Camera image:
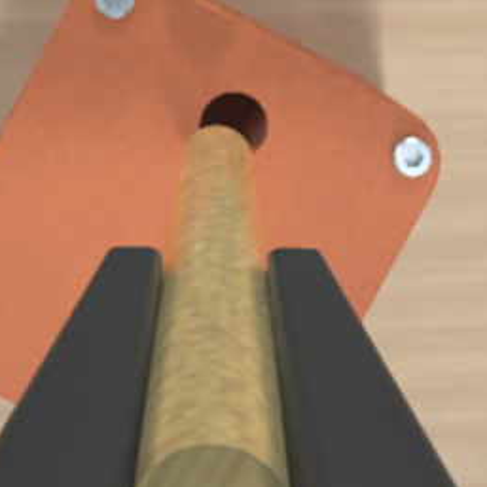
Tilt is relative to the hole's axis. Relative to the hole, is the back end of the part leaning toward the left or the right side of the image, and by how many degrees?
Toward the left side, 2 degrees

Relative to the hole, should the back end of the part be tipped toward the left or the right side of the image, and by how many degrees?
Toward the right side, 2 degrees

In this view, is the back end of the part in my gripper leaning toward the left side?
Yes

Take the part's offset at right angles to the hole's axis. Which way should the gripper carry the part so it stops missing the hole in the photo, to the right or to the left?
It should carry it to the right.

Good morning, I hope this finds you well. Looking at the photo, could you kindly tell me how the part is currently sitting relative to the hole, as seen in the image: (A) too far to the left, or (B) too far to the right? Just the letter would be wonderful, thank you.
A

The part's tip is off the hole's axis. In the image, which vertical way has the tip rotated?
Up

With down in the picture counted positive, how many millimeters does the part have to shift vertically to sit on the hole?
-3.0 mm

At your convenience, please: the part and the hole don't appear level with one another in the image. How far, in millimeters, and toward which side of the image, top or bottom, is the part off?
Toward the bottom, 3.0 mm
